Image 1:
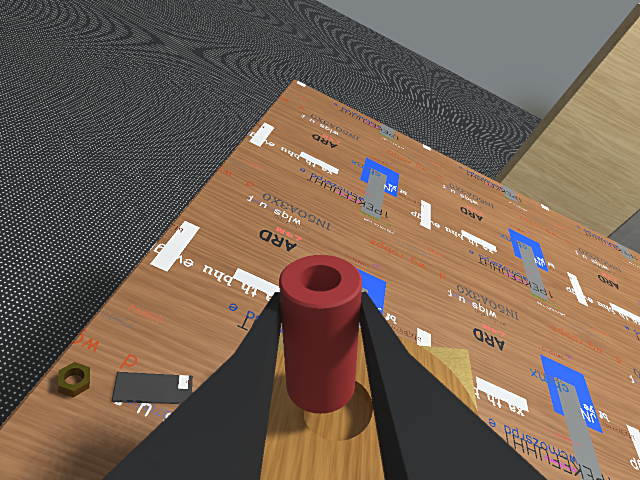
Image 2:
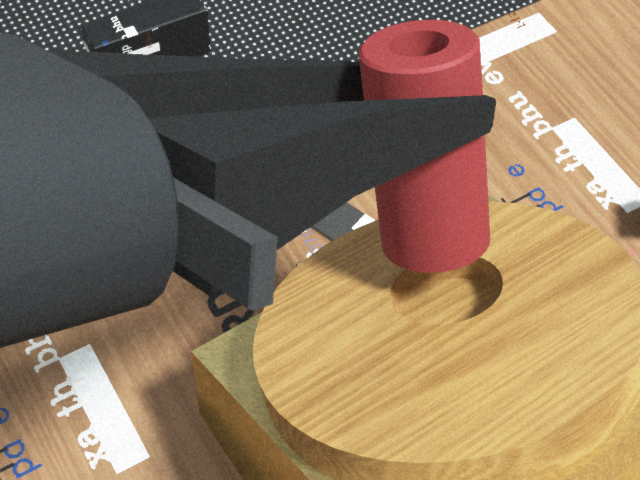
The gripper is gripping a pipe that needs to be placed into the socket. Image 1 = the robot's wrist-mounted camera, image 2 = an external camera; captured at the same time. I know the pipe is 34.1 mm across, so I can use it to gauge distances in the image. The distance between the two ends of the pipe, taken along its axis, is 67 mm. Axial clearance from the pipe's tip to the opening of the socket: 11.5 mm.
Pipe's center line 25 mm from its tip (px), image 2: x=429, y=172
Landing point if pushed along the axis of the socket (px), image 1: x=321, y=396
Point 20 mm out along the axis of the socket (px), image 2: x=436, y=236
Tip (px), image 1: x=320, y=383
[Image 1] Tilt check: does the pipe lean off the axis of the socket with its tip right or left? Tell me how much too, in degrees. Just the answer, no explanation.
3° left
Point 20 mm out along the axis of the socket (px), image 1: x=336, y=383
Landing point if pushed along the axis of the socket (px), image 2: x=441, y=269
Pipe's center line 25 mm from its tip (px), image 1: x=320, y=348
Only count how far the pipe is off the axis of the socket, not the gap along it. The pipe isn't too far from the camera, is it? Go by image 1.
Yes, it is.
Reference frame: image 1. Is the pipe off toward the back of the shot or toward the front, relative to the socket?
Toward the back
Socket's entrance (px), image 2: x=445, y=287
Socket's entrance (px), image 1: x=337, y=406
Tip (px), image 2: x=435, y=240
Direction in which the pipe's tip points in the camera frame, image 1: [0.00, 0.82, 0.57]
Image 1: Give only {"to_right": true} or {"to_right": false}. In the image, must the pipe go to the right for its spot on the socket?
{"to_right": true}
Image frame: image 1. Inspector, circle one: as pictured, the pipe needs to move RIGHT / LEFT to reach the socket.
Right
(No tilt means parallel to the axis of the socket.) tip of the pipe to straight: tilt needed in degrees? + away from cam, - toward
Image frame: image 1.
+4°
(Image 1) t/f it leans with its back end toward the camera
false
